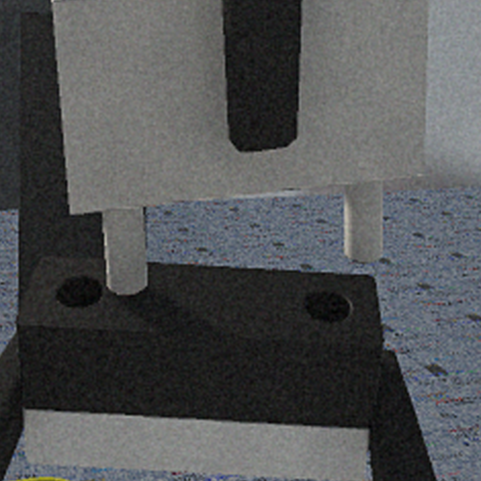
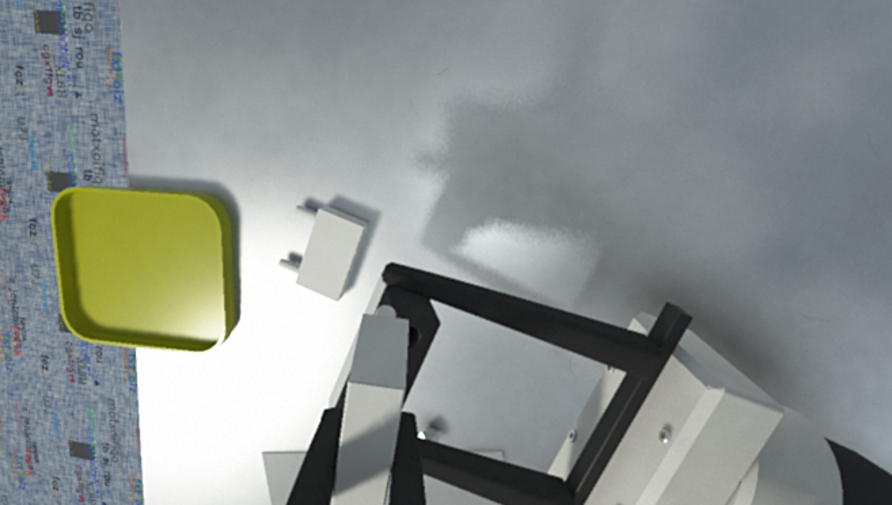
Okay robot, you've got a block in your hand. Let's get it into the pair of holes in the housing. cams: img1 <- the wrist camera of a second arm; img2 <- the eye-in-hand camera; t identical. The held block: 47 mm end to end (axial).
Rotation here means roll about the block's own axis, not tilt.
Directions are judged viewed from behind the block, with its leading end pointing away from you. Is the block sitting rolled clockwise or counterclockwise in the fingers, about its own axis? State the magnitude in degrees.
5.3 degrees clockwise
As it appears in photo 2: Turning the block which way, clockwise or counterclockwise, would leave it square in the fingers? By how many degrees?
5.3 degrees counterclockwise
